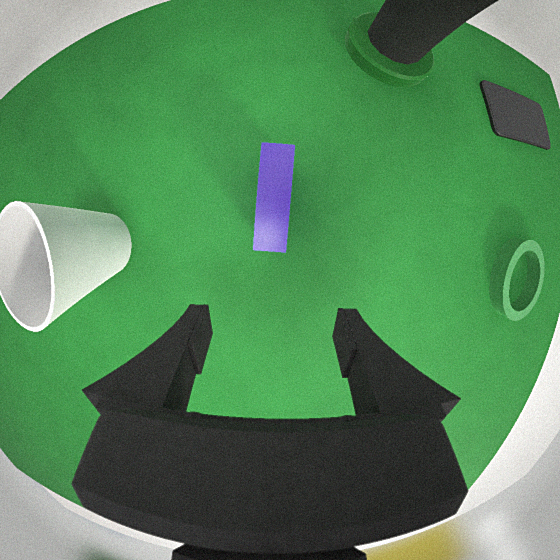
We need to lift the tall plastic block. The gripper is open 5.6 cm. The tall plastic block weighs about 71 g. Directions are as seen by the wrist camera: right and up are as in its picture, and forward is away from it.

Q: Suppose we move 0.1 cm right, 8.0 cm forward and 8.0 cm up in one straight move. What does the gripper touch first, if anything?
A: The tall plastic block
